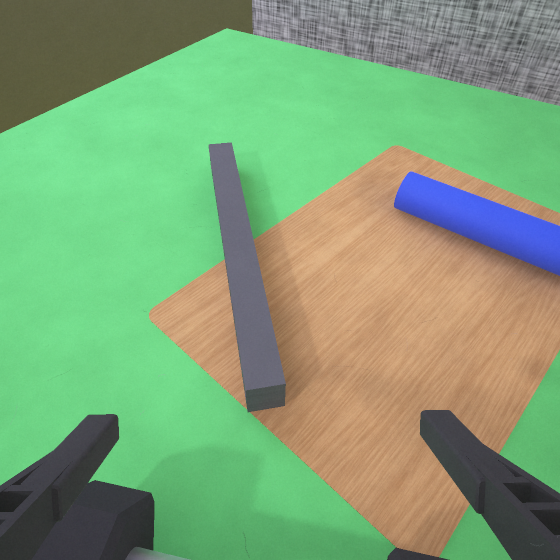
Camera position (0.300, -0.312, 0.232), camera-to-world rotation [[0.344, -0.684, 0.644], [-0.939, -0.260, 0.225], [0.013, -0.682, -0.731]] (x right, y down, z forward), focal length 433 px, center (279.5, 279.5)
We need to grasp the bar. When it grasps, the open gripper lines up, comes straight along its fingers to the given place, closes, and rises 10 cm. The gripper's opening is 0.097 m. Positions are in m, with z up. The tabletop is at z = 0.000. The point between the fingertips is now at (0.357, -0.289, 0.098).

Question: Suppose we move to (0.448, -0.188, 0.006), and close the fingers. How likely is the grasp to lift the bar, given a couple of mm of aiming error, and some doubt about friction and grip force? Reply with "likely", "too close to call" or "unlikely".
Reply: unlikely

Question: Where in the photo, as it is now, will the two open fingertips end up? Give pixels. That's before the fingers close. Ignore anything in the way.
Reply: (104, 312) and (250, 311)

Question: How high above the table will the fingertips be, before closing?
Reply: 0.006 m

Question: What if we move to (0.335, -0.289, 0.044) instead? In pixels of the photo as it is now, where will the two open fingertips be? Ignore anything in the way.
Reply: (122, 540) and (377, 535)

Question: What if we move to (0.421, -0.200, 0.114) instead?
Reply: (18, 207) and (242, 207)
